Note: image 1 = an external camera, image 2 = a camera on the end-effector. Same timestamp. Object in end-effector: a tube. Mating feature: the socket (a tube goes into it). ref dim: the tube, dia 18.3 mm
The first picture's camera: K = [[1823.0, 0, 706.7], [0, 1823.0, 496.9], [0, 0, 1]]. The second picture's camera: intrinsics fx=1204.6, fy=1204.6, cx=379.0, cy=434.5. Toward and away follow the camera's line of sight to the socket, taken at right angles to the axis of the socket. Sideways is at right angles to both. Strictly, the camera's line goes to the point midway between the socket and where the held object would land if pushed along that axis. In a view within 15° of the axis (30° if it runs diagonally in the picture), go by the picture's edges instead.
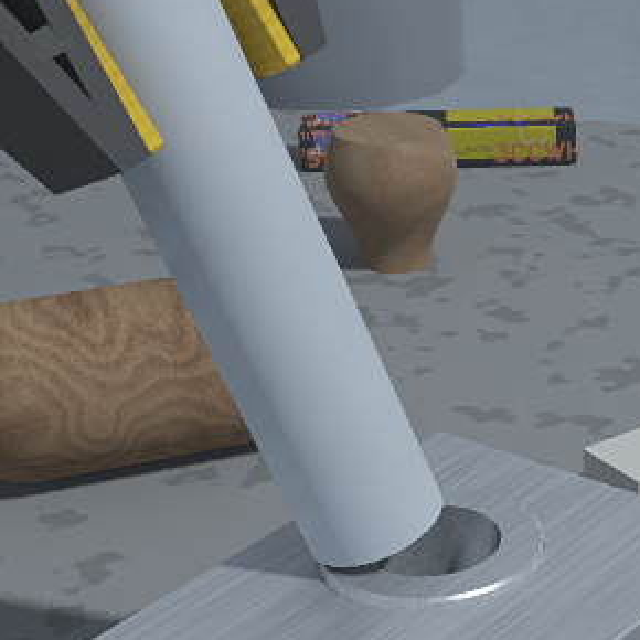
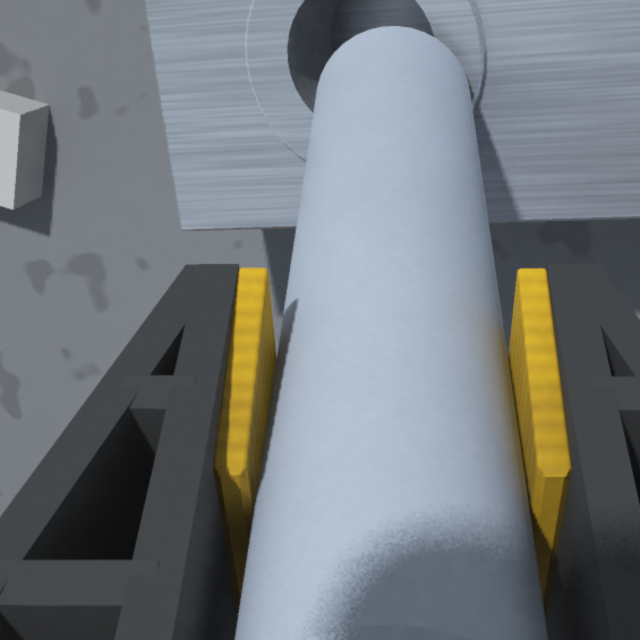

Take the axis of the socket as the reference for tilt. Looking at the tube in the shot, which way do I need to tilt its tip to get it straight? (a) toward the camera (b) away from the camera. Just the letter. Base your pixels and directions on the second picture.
a
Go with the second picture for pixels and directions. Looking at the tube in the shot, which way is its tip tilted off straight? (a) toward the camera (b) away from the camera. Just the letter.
b
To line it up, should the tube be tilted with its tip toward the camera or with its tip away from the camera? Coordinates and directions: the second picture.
Tilt it 7° with its tip toward the camera.
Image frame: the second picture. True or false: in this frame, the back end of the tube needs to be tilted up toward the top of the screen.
True
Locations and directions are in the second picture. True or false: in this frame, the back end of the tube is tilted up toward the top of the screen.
False
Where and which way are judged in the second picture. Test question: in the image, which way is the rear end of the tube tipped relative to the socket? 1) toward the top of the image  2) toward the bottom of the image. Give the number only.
2
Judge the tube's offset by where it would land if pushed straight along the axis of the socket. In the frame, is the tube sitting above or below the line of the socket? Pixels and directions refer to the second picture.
Below
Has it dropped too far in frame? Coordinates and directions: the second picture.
Yes
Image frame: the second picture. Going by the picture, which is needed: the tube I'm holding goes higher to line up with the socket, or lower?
higher
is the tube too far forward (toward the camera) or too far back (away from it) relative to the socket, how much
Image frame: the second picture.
too far forward, 1.6 mm
